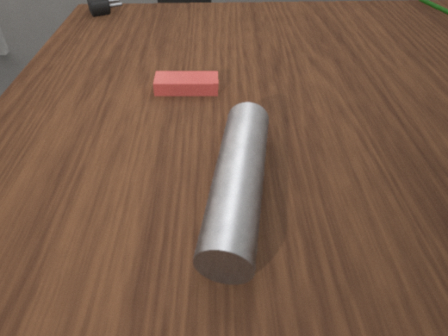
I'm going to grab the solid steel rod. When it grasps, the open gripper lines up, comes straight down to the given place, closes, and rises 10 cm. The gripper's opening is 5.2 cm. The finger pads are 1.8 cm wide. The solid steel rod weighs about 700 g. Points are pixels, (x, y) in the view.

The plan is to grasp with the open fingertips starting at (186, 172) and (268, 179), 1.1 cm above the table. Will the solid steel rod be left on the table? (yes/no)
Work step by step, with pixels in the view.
Way in: clear.
The fingers overlap it by 1.9 cm from their tips.
Width at the pads: 3.0 cm
Once gripped, the pads press on it head-on.
Weight: about 700 g
Center of mass: (238, 177), 0.5 cm horizontally from the middle of where it's gripped
The pads can hold that.
Answer: no
